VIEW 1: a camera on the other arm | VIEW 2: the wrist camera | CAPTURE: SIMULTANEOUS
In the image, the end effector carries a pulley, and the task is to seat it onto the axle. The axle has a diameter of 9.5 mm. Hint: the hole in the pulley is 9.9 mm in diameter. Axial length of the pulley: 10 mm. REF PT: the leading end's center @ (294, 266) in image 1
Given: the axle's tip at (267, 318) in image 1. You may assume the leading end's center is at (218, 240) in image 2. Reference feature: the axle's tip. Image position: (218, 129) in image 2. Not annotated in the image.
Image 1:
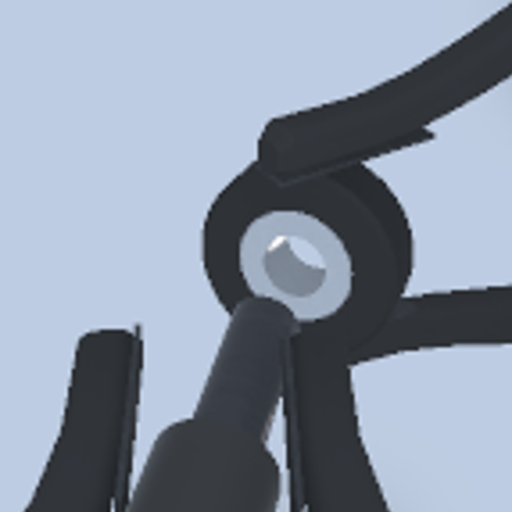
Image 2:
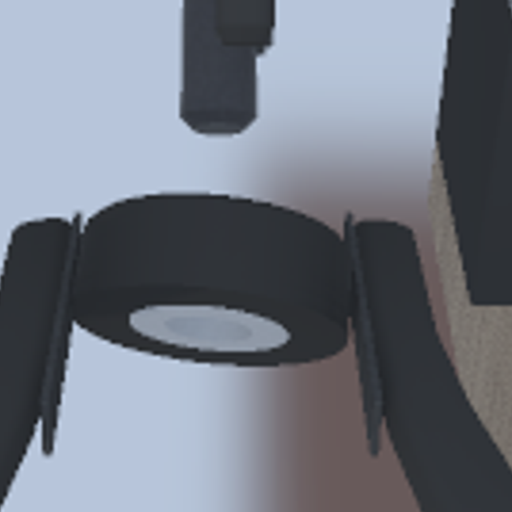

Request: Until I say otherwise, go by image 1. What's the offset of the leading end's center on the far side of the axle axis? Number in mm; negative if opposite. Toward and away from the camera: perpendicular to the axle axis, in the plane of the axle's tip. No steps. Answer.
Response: -0.4
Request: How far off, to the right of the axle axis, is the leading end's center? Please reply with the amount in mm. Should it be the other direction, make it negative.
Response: 1.3
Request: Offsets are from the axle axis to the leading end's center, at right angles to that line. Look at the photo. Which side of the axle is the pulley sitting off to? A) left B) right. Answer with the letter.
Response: B
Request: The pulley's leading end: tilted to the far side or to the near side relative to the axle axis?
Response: Near side
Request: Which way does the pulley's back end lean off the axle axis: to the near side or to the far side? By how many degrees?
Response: Far side, 3°
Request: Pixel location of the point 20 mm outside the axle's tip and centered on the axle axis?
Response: (293, 242)
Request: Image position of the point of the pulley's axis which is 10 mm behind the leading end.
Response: (316, 239)
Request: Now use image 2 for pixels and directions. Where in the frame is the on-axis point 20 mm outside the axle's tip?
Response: (217, 300)
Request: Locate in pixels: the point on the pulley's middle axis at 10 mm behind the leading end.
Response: (208, 328)
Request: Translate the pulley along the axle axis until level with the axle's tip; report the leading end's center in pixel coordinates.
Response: (219, 126)
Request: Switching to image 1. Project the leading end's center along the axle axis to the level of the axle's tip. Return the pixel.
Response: (276, 320)
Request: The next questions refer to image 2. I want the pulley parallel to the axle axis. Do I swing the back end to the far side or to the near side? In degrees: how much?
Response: Far side, 10°
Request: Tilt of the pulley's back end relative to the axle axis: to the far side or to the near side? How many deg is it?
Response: Near side, 10°
